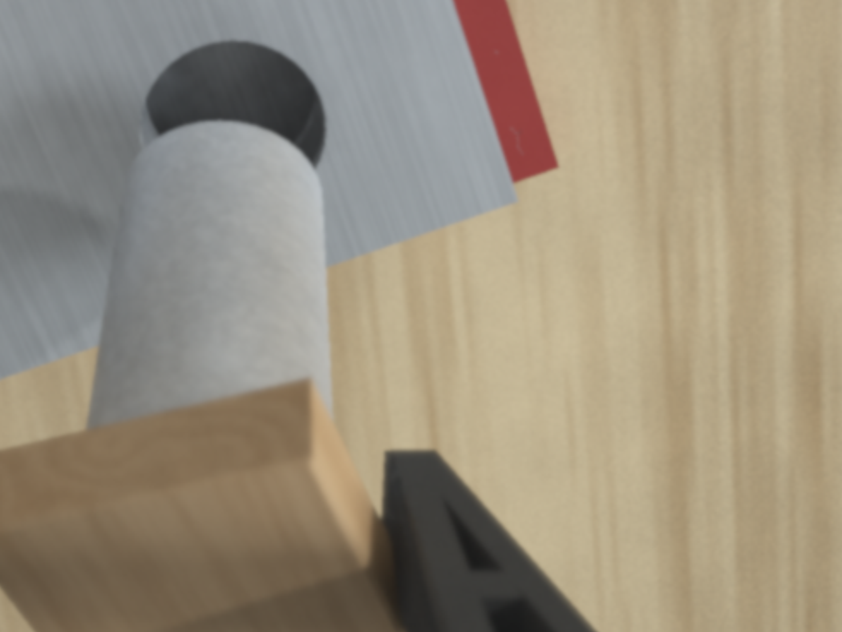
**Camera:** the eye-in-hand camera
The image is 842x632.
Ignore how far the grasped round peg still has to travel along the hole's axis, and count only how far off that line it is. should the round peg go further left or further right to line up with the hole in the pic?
further right
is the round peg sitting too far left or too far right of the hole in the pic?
too far left
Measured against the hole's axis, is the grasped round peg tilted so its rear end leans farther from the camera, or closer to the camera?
farther
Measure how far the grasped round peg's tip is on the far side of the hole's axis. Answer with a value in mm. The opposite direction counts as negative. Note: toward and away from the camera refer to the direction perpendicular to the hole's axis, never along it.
3.3
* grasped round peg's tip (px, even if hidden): (222, 192)
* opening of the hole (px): (232, 130)
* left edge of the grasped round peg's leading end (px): (139, 194)
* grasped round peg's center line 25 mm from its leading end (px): (215, 328)
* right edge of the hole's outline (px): (326, 124)
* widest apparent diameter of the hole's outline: 187 px
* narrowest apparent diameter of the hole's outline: 175 px
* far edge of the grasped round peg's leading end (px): (228, 255)
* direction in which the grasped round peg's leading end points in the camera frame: [0.05, -0.57, 0.82]
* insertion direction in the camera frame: [0.00, -0.30, 0.96]
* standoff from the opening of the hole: 15.0 mm
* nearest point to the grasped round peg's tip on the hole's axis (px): (236, 168)
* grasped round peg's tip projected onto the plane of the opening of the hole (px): (220, 153)
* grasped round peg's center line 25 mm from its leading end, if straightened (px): (226, 274)
